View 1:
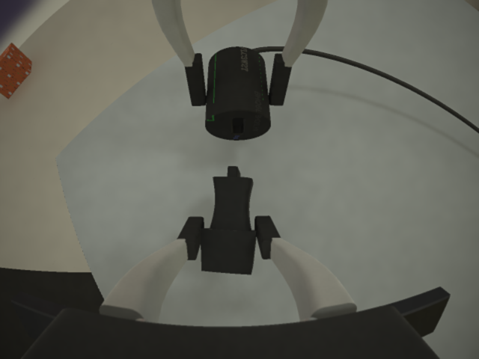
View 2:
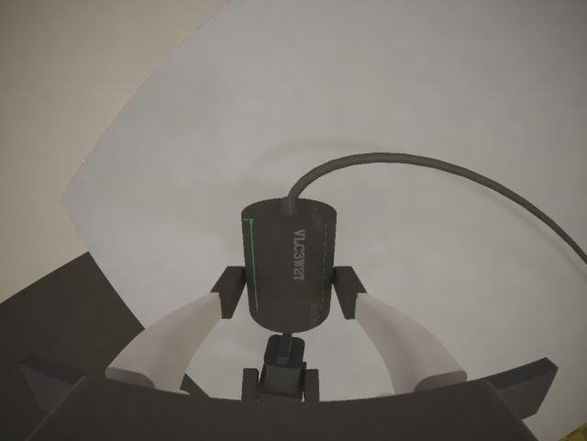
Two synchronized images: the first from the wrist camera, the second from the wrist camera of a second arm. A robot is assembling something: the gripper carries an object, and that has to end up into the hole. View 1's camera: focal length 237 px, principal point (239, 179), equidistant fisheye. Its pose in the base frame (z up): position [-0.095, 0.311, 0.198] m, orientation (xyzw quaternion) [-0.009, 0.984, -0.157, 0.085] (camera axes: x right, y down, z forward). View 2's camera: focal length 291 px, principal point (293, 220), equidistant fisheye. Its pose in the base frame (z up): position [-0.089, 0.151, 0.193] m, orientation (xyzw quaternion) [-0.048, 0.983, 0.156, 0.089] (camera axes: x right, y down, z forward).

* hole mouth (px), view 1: (238, 127)
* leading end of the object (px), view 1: (234, 170)
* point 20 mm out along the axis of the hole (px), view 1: (238, 157)
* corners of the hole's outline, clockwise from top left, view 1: (232, 118), (244, 118), (243, 134), (232, 134)
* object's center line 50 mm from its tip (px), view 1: (230, 258)
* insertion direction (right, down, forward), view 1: [-0.02, -0.97, 0.26]
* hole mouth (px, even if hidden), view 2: (289, 306)
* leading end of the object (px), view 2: (285, 344)
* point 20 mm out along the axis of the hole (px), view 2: (289, 335)
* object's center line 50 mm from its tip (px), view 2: (281, 389)
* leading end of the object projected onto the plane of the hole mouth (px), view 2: (284, 306)
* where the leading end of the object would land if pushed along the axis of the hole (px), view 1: (233, 127)
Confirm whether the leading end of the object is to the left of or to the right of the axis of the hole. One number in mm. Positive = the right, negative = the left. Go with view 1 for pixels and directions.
-3
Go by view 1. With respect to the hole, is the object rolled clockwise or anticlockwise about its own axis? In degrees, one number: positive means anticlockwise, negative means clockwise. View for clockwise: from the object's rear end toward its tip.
7
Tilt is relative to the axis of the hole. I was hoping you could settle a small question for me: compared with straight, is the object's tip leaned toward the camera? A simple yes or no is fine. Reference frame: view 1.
Yes
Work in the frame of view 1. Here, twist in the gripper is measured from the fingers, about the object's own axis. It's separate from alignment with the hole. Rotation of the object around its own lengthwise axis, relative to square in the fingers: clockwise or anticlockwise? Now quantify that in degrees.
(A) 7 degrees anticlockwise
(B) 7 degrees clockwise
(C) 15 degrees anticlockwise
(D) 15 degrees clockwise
A
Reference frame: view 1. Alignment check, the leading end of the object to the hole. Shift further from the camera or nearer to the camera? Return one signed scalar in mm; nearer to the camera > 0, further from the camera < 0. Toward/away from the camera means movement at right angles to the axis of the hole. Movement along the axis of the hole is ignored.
0
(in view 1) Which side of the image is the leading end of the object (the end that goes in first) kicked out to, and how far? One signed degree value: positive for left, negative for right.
-4°
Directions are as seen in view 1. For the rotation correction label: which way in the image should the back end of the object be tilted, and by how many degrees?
Right, 4°
